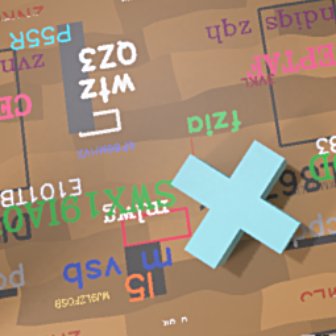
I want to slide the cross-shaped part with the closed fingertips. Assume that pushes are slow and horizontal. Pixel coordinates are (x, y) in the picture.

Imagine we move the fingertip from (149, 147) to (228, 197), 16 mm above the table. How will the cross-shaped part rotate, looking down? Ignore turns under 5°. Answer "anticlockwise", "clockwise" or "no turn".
no turn
